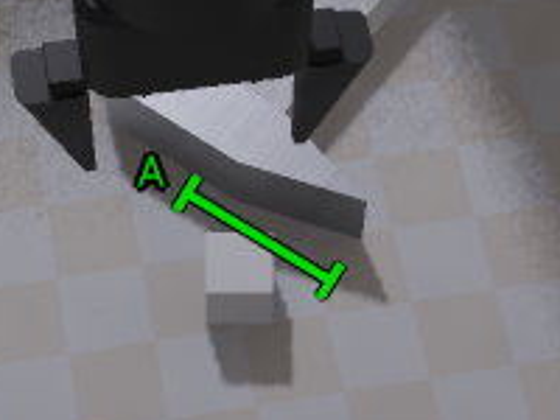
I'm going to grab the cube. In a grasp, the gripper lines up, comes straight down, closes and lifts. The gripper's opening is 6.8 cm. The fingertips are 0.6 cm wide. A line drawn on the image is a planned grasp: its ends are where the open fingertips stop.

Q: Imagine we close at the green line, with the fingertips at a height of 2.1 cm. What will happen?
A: It slips out as the fingers close.
